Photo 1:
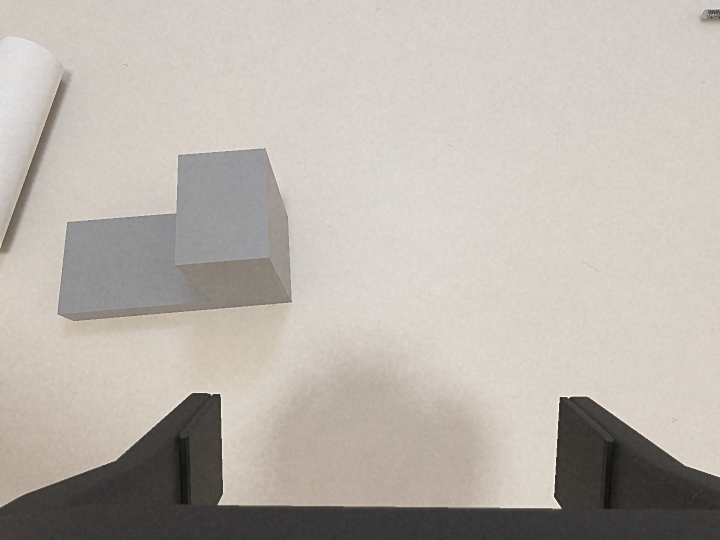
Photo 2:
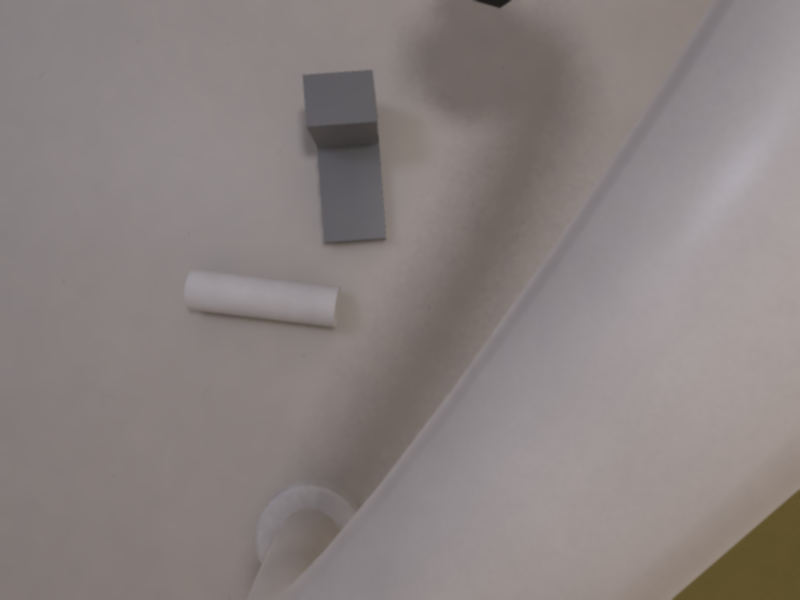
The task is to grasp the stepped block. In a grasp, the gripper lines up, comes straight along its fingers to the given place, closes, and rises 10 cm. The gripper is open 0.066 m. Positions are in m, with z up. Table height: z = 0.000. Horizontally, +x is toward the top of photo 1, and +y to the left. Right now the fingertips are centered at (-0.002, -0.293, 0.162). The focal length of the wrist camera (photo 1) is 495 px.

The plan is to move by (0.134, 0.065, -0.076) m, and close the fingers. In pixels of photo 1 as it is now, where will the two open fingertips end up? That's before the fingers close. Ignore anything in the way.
(145, 110) and (298, 111)

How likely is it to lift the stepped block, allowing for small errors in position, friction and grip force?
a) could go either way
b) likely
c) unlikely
c

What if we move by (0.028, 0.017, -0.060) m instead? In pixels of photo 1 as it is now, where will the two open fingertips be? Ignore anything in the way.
(225, 352) and (424, 354)

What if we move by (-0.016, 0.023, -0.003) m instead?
(101, 530) and (441, 533)

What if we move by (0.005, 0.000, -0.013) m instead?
(239, 420) and (531, 423)

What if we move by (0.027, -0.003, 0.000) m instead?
(247, 310) and (554, 313)

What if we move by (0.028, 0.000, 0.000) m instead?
(233, 306) and (539, 308)

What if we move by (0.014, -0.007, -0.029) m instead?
(282, 384) and (532, 386)
